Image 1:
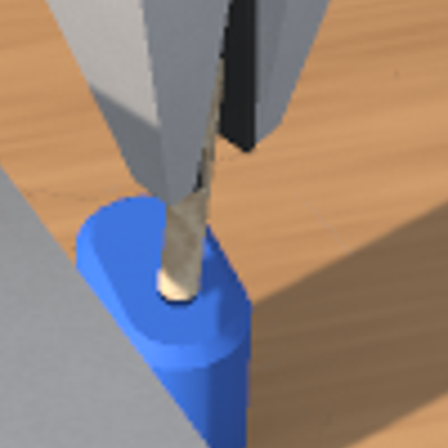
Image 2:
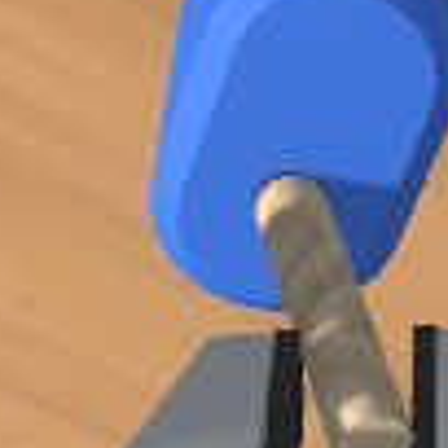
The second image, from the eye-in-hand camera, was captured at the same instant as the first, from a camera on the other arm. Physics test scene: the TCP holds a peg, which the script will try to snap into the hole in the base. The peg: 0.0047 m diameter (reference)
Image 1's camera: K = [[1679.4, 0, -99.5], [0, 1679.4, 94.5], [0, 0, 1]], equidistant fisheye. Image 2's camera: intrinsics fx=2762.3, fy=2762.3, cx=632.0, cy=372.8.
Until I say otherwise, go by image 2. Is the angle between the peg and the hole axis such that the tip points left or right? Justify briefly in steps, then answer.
Tip at [292, 208]
20 mm back along its center line: [343, 357]
If it were straight, that would be at [277, 382]
The difference has a component of 63.5 px right
At about 16.83 px/mm, that's 63.5 / 16.83 = 3.8 mm
Its back end leans asin(3.8 / 20) = 11° that way, so its tip points left
Answer: left
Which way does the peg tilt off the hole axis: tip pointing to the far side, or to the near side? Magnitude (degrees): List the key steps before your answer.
Tip at [292, 208]
20 mm back along its center line: [343, 357]
If it were straight, that would be at [277, 382]
The difference has a component of 25.7 px to the near side
At about 13.75 px/mm, that's 25.7 / 13.75 = 1.9 mm
Its back end leans asin(1.9 / 20) = 5° that way, so its tip points to the far side
Answer: 5° to the far side
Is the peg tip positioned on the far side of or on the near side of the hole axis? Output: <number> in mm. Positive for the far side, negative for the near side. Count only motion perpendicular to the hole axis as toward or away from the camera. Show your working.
Image 2: tip at [292, 208], hole at [293, 204]
Image 1: tip at [178, 287], hole at [179, 290]
Let g be the gap along the axis, d the offset away from image 2's camera, and s the offset to the right in image 2
s ≈ -0.1 mm
In image 2 it looks 0.3 mm out along the axis: 0.52 g + 0.85 d = 0.3
In image 1 it looks 0.4 mm out along the axis: 0.64 g - 0.62 d + 0.46 s = 0.4
Solving: g = 0.7 mm, d = 0.0 mm
Answer: 0.0
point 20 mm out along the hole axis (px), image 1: [178, 173]
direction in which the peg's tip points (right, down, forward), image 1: [0.01, 0.84, 0.54]
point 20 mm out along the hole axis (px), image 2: [278, 377]
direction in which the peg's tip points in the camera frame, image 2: [-0.25, -0.50, 0.83]
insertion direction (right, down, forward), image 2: [-0.06, -0.57, 0.82]
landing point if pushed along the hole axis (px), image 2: [292, 203]
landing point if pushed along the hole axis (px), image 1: [178, 290]
